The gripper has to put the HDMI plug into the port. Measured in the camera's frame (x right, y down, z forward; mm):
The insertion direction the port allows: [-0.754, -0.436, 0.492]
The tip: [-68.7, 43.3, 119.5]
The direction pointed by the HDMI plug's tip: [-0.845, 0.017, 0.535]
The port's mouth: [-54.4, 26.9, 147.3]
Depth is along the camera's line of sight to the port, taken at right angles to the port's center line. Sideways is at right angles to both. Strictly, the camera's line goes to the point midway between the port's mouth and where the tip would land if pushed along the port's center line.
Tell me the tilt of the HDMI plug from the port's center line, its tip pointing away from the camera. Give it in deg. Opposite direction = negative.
+20.0

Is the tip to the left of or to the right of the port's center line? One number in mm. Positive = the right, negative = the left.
-32.0

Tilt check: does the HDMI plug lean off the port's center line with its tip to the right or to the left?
Left

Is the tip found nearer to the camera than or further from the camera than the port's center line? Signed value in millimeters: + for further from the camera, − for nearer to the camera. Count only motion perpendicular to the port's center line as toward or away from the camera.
-11.1
